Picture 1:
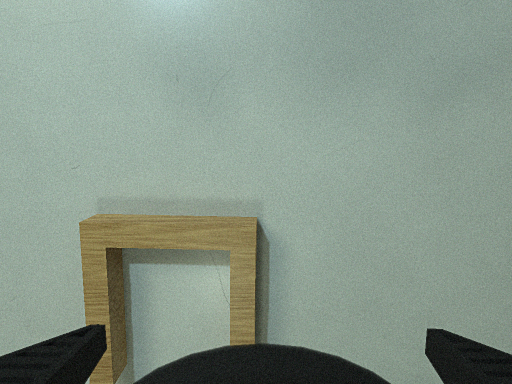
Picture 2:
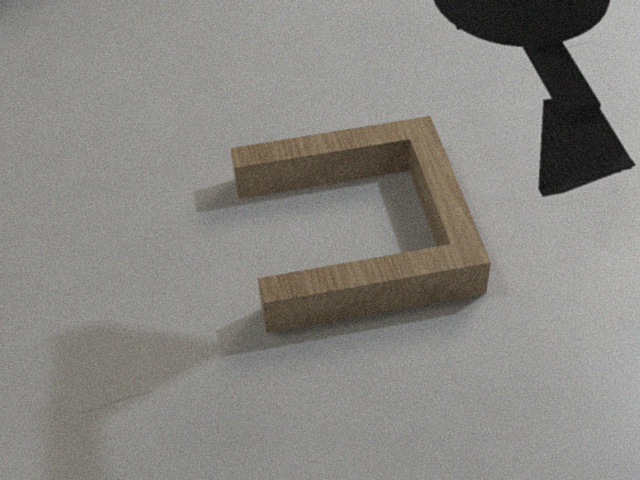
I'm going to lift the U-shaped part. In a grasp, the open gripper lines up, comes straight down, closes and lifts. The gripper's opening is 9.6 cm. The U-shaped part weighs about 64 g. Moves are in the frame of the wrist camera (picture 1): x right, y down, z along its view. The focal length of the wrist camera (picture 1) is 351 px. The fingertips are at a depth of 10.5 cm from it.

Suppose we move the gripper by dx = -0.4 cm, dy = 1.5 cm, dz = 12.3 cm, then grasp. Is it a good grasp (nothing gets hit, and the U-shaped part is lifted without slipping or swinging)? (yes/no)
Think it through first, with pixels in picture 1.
Open fingertips: [180, 281] and [327, 282]
Their height above the table: 1.0 cm
Way in: clear.
The fingers overlap it by 1.3 cm from their tips.
Width at the pads: 1.4 cm
Once gripped, the pads press on it head-on.
Weight: about 64 g
Center of mass: [173, 283], 4.5 cm horizontally from the middle of where it's gripped
The pads can hold that.
Answer: yes
